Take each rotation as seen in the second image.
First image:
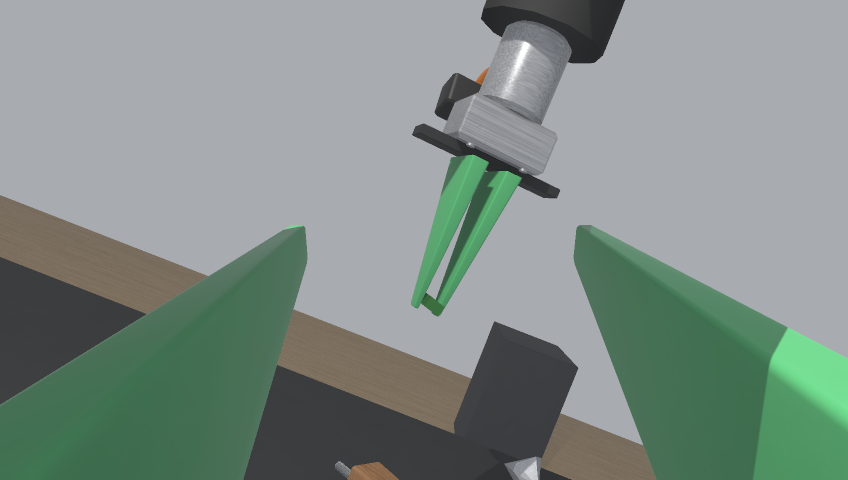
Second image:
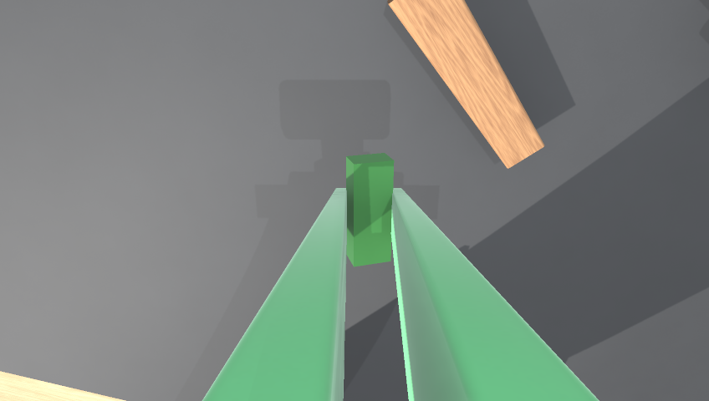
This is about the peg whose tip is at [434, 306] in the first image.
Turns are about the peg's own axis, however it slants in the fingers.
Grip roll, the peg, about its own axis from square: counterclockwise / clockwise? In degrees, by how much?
17 deg counterclockwise
